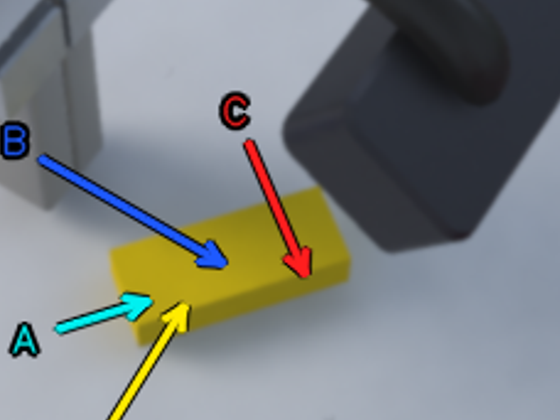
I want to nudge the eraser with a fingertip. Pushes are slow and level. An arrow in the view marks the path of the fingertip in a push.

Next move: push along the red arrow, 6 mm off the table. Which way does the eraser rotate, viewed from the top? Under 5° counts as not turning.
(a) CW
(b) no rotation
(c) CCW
a
